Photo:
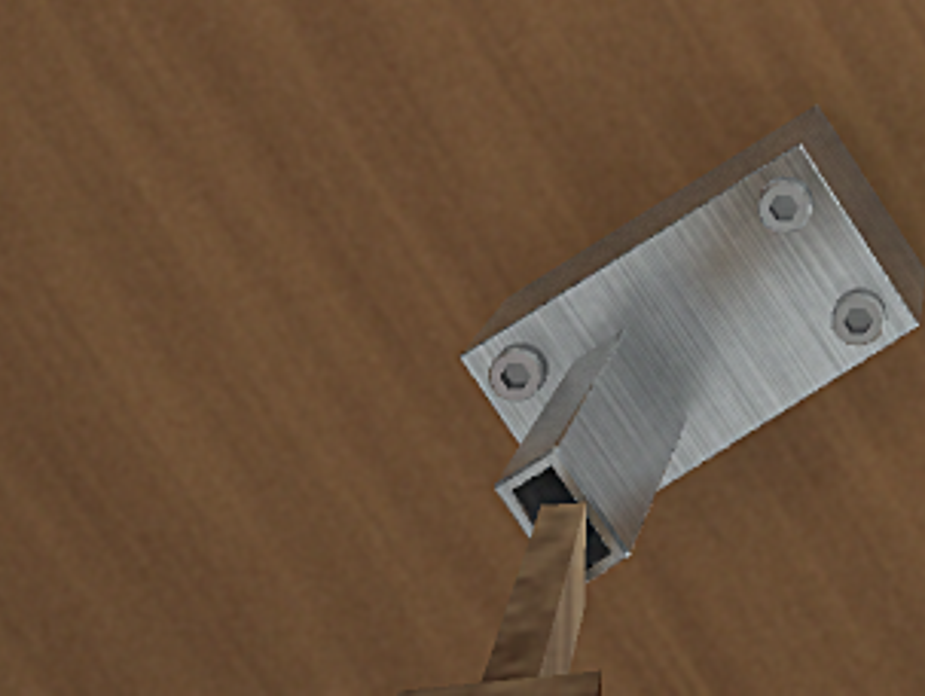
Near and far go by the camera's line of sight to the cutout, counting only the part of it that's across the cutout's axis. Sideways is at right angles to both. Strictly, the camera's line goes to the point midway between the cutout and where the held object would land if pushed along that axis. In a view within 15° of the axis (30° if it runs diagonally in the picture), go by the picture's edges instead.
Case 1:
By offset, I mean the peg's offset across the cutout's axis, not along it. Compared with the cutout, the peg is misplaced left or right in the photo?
Right

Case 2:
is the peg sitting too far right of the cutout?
yes

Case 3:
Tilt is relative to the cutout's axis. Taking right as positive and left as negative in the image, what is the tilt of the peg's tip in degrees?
-5°

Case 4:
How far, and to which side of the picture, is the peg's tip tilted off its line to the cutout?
5° to the left

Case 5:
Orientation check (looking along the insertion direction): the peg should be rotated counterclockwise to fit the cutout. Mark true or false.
True

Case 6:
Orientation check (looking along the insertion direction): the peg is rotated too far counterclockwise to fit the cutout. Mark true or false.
False

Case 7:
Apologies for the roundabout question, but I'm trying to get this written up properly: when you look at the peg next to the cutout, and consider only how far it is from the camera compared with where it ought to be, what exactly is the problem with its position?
It's too far from the camera

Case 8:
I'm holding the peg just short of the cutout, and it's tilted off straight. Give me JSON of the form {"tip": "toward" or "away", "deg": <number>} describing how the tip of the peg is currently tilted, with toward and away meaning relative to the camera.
{"tip": "away", "deg": 8}

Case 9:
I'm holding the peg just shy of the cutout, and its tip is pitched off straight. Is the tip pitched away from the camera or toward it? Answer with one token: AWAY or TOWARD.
AWAY
